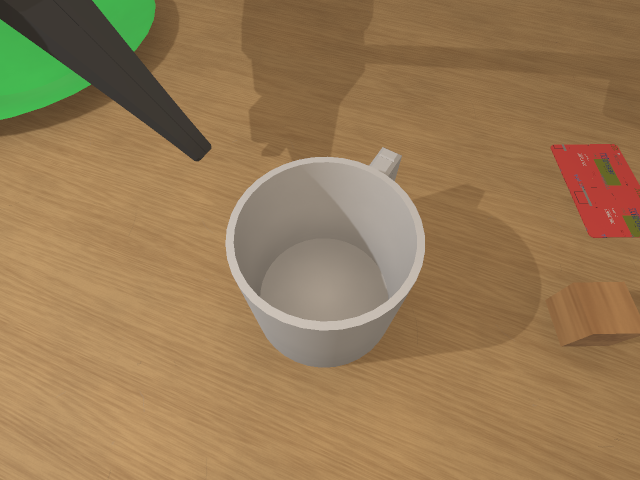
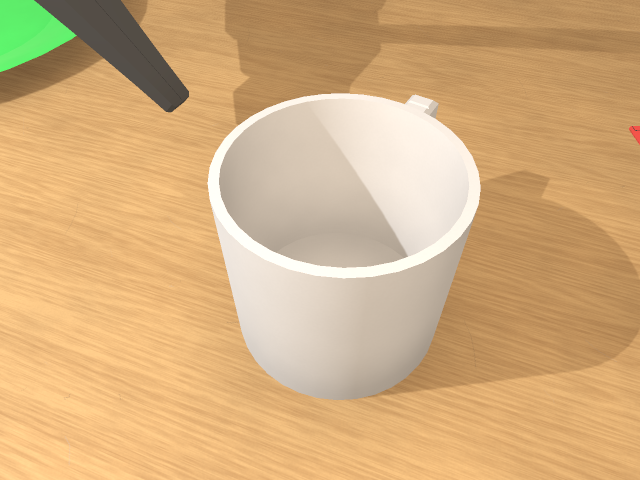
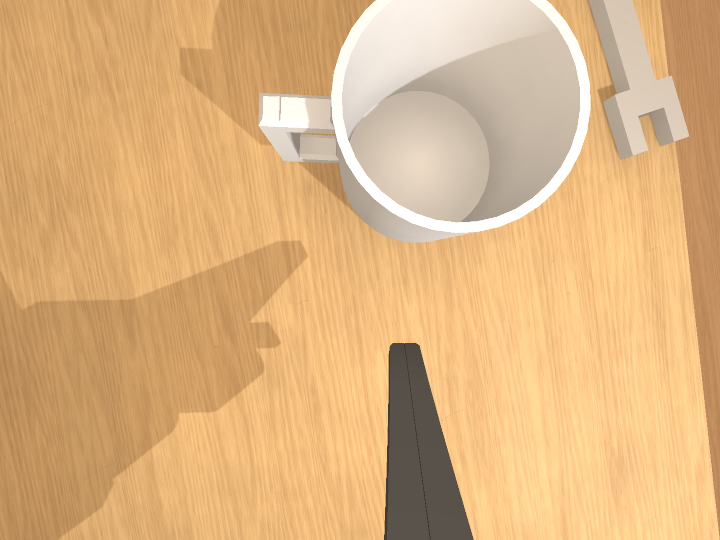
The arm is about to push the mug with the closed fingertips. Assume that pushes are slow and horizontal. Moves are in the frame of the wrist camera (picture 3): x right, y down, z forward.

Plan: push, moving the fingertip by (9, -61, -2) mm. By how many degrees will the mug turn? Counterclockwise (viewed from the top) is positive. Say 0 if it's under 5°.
0

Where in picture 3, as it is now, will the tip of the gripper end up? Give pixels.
(427, 183)

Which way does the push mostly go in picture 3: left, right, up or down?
up
